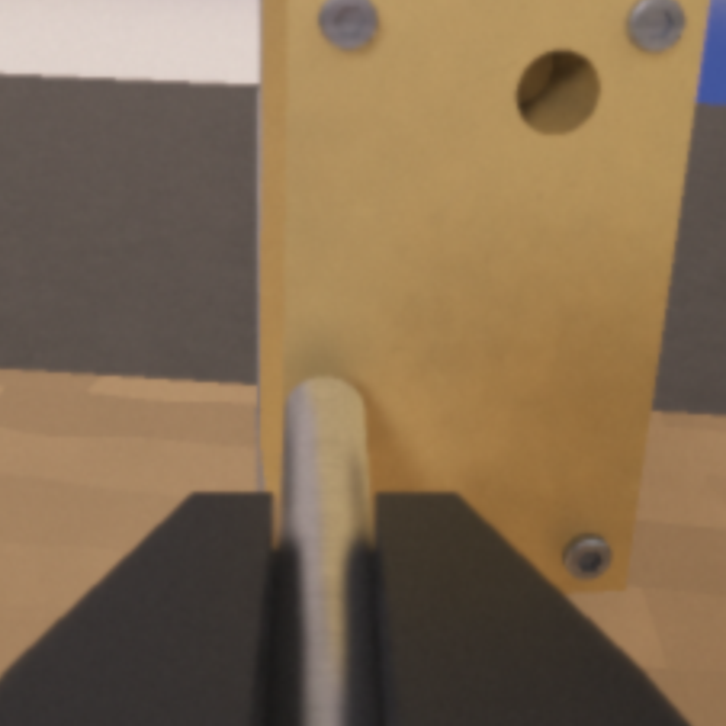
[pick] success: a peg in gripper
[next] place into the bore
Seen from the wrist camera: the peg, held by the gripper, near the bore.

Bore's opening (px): (558, 93)
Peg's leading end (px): (324, 412)
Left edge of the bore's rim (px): (515, 94)
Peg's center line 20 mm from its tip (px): (324, 533)
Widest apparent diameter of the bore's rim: 90 px
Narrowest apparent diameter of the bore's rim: 81 px
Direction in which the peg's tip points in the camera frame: [0.00, -0.37, 0.93]
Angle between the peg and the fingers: 0 degrees
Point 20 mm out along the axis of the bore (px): (637, 142)
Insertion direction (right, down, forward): [-0.11, -0.34, 0.93]
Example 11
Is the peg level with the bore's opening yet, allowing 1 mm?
No
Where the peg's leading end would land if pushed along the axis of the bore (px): (319, 392)
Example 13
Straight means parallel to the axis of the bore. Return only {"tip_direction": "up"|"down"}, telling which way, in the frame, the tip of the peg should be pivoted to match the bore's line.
{"tip_direction": "down"}
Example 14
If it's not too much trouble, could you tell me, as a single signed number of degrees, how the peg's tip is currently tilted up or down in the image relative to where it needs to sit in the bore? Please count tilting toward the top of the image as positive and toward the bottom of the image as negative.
+2°
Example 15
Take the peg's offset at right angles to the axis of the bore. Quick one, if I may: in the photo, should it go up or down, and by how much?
Up, 31.1 mm
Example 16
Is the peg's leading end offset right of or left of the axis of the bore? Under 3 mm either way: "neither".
Left
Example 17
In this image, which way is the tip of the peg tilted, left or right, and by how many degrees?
Right, 7 degrees
